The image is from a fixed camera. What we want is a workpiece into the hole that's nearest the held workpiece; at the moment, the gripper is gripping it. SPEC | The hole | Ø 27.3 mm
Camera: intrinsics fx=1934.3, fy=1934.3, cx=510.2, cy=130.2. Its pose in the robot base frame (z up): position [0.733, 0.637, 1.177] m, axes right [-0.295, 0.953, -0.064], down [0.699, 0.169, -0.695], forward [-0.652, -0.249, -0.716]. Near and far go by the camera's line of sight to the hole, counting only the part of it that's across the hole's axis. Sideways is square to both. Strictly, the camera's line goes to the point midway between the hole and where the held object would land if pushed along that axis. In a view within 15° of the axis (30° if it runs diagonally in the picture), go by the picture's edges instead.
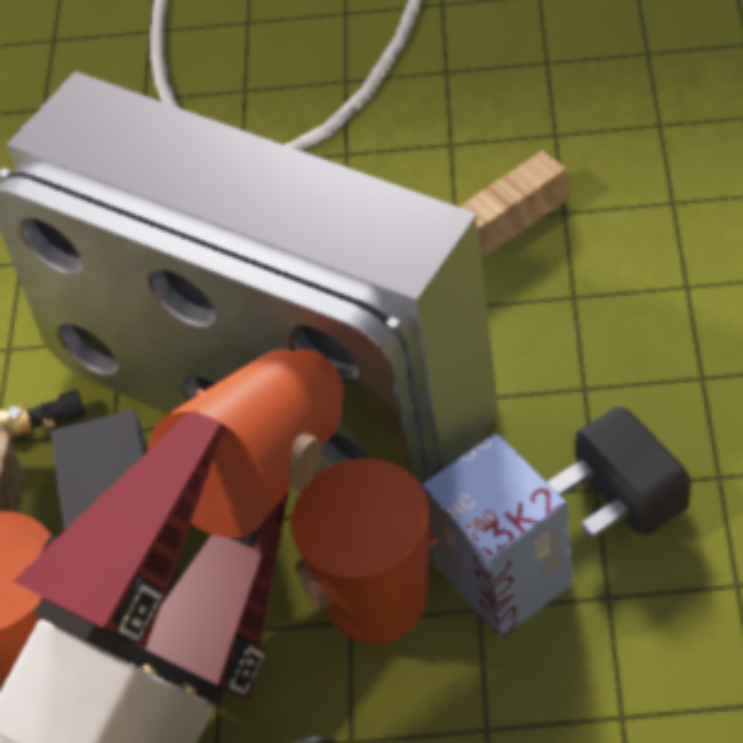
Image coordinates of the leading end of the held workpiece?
(313,381)

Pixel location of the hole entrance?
(321,354)

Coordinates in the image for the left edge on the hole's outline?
(290,331)

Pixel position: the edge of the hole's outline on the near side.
(332,339)

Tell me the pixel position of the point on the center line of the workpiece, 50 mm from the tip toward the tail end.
(232,453)

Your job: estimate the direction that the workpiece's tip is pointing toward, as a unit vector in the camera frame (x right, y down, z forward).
[0.46, -0.38, 0.80]

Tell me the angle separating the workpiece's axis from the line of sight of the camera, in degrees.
46 degrees

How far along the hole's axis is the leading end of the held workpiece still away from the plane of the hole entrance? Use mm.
4.6 mm

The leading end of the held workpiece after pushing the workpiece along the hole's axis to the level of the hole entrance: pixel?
(320,371)

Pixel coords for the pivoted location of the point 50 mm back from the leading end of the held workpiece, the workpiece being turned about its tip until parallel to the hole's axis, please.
(235,489)

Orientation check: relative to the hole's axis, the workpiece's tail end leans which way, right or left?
Left

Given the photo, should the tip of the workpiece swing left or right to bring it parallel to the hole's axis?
Left

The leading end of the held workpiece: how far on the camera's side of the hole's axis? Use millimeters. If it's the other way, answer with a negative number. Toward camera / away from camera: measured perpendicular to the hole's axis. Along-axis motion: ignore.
-11.4

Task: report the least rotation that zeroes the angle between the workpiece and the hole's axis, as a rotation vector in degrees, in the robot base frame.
[4, 20, 0]

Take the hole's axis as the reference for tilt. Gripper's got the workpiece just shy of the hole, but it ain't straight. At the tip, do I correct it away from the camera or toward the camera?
Toward

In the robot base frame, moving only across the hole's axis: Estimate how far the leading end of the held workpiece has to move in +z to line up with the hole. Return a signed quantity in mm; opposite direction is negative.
11.5

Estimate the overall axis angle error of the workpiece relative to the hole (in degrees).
20 degrees
